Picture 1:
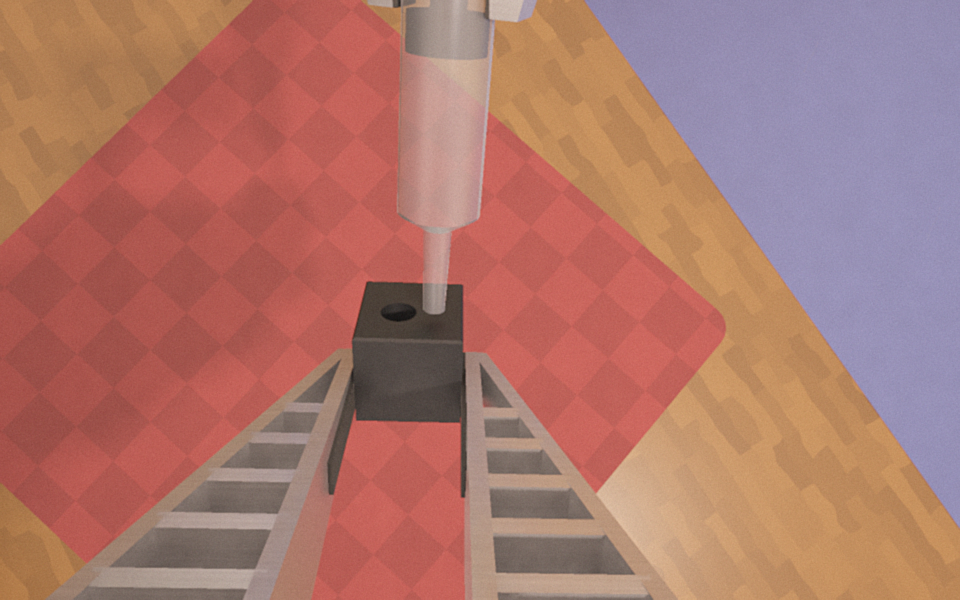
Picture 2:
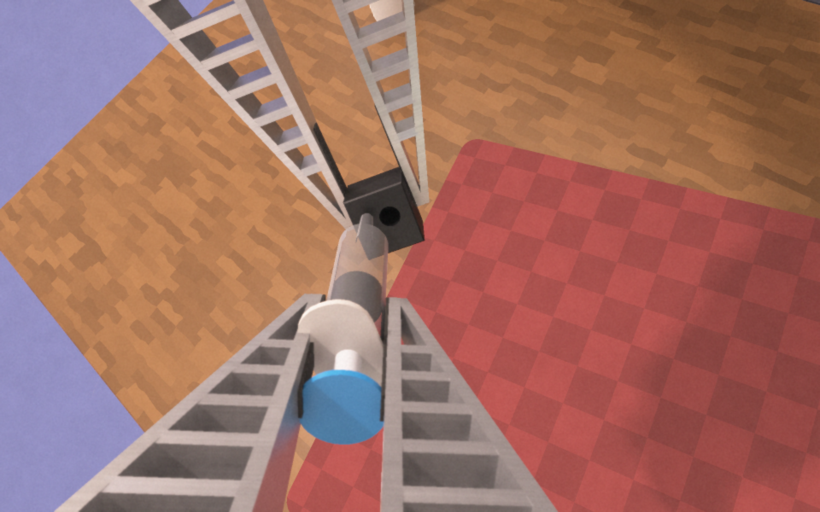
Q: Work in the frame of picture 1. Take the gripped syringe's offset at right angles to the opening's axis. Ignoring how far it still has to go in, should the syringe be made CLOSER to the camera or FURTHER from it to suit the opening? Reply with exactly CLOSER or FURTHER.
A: FURTHER
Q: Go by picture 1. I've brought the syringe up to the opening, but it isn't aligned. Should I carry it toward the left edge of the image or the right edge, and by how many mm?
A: The left edge, 7 mm
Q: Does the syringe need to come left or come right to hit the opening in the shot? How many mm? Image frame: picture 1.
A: Left, 7 mm
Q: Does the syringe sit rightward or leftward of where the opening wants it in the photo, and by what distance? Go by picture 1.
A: Rightward, 7 mm
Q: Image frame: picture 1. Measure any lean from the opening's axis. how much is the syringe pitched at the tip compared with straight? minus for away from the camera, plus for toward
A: +3°
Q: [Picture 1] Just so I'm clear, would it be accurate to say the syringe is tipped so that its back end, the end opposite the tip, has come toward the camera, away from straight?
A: No
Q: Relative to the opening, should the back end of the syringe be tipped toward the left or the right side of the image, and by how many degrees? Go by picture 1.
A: Toward the left side, 2 degrees
